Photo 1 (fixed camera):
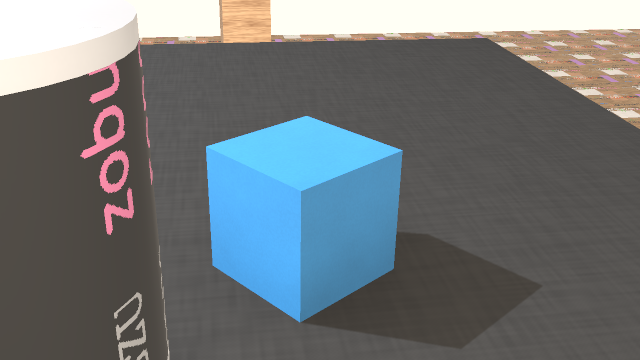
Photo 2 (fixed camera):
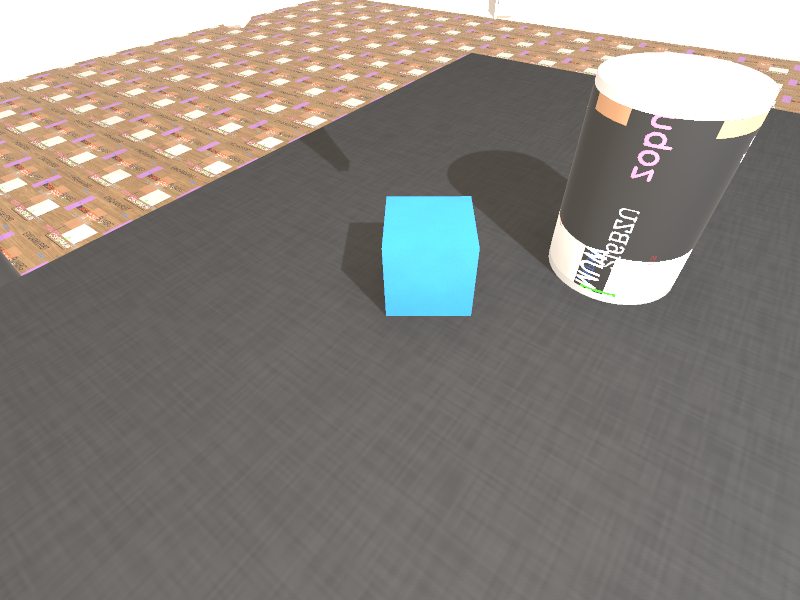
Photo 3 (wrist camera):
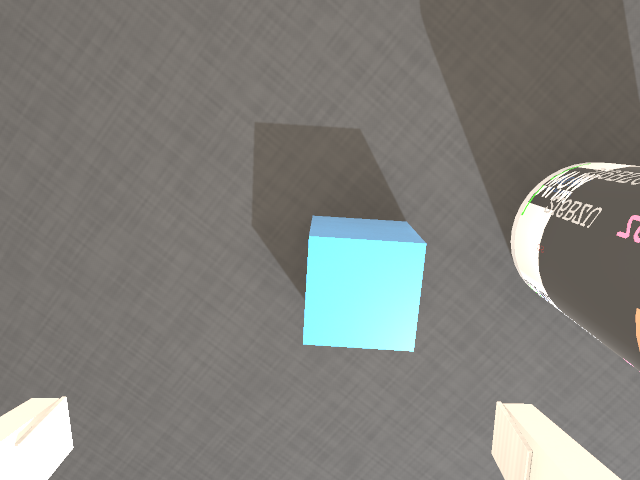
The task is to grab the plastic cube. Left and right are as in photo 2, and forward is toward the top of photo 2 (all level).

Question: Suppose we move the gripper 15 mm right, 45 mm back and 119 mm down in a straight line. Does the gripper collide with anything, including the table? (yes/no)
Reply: no
